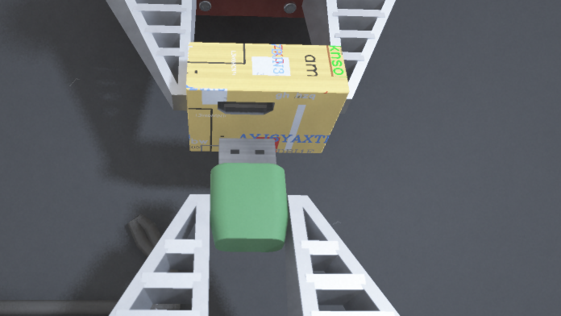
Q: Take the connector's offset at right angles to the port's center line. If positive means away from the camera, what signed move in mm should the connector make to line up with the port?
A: -3.1 mm
